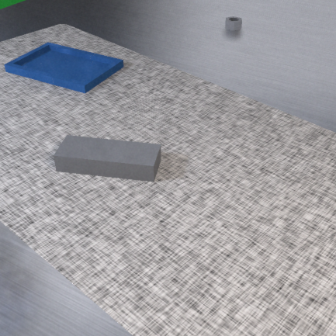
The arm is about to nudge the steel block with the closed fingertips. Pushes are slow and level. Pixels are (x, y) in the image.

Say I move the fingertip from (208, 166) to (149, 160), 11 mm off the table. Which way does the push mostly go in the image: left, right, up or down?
left

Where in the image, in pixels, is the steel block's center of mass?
(109, 157)

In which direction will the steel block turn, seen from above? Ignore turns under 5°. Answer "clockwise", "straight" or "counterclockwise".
straight
